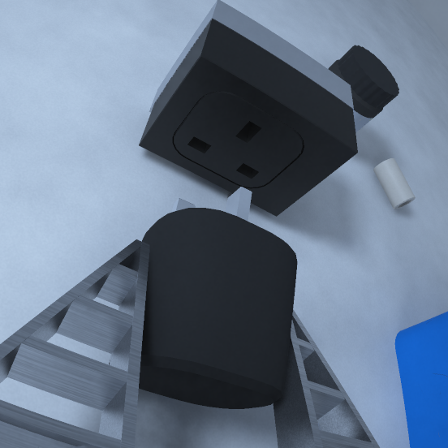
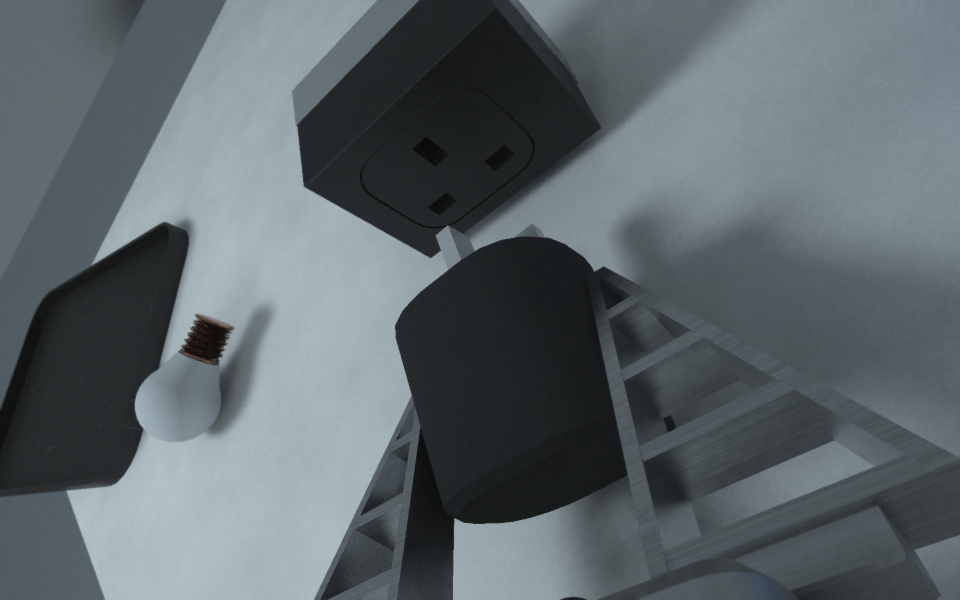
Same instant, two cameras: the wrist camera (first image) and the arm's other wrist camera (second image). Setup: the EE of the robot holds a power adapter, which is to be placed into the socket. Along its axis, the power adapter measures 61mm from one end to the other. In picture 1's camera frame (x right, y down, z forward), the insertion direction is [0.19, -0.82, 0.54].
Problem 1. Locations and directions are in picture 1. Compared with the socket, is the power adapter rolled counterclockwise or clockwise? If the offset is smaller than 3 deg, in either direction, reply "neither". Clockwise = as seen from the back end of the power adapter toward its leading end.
neither
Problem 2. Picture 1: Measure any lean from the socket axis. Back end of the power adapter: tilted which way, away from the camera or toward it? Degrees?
Away from the camera, 5°
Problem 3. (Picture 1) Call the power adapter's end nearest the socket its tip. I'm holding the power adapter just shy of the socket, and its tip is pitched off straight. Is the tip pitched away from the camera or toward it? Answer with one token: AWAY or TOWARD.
TOWARD
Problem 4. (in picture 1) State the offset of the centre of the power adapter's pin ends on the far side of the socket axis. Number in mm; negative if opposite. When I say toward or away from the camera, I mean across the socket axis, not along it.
-1.1
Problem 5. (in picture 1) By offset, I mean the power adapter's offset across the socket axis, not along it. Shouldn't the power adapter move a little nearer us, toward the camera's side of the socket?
No
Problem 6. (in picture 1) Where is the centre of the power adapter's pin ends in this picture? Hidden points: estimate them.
(227, 204)
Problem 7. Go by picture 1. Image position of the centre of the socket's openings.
(237, 144)
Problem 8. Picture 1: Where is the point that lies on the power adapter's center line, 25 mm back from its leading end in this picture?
(215, 271)
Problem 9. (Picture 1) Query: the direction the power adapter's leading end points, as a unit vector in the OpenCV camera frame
[0.20, -0.86, 0.47]
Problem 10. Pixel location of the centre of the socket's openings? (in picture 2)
(449, 165)
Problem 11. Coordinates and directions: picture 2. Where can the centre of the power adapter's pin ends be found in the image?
(471, 245)
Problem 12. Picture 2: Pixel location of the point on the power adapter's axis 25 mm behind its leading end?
(504, 328)
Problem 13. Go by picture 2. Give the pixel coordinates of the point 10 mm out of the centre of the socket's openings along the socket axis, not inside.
(457, 190)
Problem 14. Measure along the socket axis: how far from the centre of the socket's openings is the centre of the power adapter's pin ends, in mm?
30.3 mm
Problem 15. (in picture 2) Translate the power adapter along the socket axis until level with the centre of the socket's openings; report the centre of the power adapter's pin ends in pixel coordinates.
(445, 164)
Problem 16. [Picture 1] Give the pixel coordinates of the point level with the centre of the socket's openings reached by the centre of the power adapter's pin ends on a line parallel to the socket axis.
(237, 142)
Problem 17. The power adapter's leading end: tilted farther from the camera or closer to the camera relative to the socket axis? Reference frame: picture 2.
closer
